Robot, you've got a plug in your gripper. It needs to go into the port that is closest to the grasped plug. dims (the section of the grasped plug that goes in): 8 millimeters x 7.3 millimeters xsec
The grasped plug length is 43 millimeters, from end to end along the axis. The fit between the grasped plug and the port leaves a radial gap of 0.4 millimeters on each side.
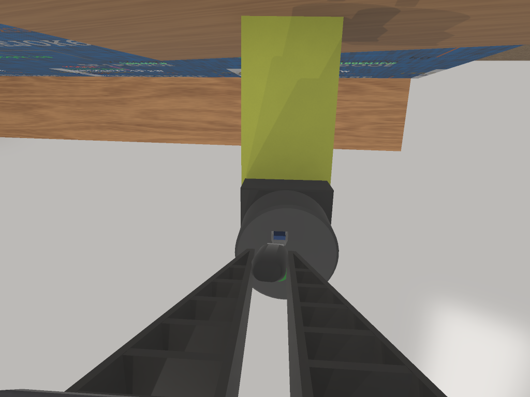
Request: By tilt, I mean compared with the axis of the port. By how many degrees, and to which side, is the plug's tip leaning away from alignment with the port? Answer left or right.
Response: 4 degrees, right
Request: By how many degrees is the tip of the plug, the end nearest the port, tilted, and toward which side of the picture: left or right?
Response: 4° to the right
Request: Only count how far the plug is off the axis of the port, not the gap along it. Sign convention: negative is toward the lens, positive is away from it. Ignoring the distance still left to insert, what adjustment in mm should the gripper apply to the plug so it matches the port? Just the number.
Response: -2.6
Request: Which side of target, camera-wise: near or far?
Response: Far.
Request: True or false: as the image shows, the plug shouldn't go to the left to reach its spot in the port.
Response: True
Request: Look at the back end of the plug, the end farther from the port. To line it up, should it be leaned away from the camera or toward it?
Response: Away
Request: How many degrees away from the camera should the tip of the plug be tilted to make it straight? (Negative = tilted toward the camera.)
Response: -15°
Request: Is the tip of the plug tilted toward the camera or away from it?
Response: away
